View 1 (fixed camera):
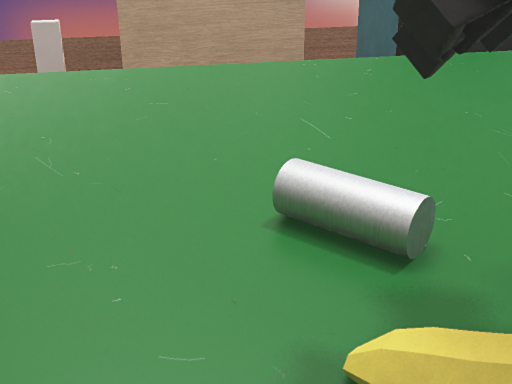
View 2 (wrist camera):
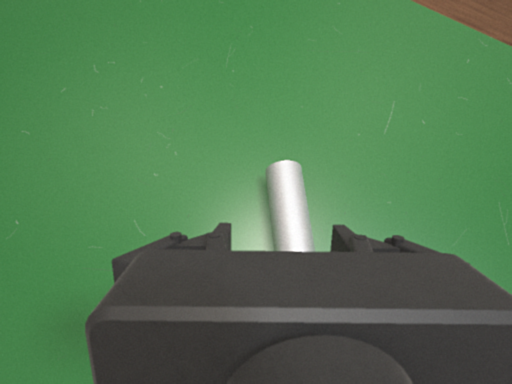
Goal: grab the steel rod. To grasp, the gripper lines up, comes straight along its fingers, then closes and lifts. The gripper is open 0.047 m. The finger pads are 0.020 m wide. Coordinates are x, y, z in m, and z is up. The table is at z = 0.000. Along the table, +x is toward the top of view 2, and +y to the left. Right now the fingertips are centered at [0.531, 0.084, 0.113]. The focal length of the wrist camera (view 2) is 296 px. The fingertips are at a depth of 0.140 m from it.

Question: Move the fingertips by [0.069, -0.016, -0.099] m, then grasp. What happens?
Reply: It's held firmly, and lifts cleanly.

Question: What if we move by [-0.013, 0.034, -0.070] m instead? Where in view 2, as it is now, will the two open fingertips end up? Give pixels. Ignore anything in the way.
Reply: [186, 288] and [256, 289]

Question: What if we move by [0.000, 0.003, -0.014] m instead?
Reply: [226, 249] and [317, 250]

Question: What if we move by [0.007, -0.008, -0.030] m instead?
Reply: [248, 244] and [330, 245]

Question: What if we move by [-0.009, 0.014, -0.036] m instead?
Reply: [210, 273] and [293, 274]

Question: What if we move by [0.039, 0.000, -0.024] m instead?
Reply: [235, 188] and [314, 190]

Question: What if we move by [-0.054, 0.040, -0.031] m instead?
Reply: [149, 366] and [245, 367]

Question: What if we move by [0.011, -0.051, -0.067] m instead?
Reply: [311, 252] and [378, 253]

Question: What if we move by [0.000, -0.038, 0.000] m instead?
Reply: [311, 242] and [409, 244]
